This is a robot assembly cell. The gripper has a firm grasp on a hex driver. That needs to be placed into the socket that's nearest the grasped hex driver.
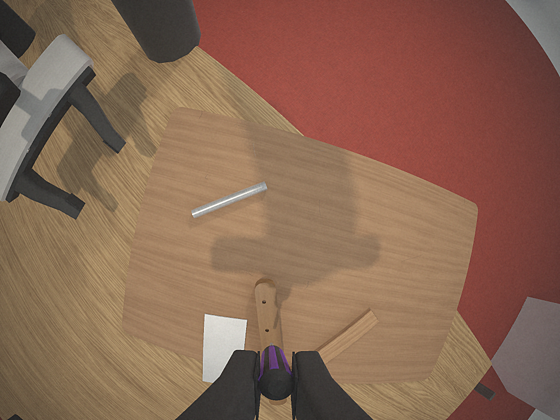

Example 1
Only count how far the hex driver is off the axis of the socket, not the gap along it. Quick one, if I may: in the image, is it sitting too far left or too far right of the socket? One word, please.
right

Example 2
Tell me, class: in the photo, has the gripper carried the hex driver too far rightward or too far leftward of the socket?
It has carried it too far rightward.

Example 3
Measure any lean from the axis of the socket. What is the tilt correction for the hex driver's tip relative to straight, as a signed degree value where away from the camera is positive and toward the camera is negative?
-22°

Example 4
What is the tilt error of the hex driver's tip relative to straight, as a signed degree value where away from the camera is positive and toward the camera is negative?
+22°
